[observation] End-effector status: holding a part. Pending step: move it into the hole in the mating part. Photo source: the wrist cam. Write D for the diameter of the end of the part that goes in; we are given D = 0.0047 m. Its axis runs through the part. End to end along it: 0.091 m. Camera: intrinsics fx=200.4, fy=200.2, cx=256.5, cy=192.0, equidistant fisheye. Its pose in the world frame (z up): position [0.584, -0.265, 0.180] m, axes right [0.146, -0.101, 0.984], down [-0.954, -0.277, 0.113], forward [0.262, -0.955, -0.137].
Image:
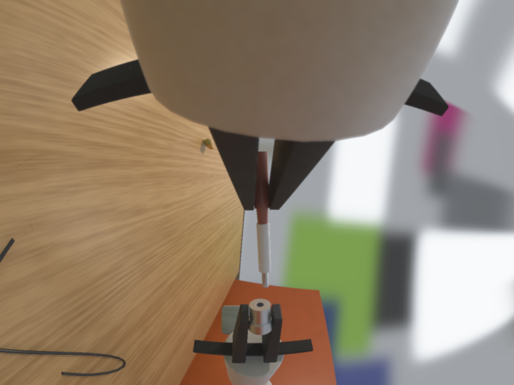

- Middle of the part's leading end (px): (265, 285)
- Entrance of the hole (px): (260, 304)
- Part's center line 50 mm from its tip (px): (262, 218)
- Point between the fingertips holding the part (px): (261, 199)
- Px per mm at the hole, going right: 1.4
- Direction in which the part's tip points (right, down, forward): [0.05, 0.99, 0.10]
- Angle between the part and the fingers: 58 deg
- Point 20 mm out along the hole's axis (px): (259, 281)
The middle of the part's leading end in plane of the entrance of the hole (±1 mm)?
No
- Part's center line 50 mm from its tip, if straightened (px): (265, 217)
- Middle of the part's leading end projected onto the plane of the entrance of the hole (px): (265, 300)
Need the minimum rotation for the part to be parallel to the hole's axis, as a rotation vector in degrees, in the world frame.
[1, -2, -1]
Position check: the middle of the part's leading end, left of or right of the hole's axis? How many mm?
Right, 3.9 mm
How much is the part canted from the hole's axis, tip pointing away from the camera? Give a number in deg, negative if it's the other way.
1
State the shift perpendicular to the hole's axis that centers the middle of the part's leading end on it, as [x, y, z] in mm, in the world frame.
[-2.4, 5.1, -3.2]
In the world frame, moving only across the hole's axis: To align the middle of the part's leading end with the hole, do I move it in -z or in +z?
-z
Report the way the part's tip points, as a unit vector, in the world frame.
[-0.91, -0.38, 0.15]
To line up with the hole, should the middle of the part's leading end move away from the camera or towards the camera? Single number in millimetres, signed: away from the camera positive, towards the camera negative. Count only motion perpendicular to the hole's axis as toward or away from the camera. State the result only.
-5.1
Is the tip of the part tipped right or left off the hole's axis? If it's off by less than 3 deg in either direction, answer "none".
none
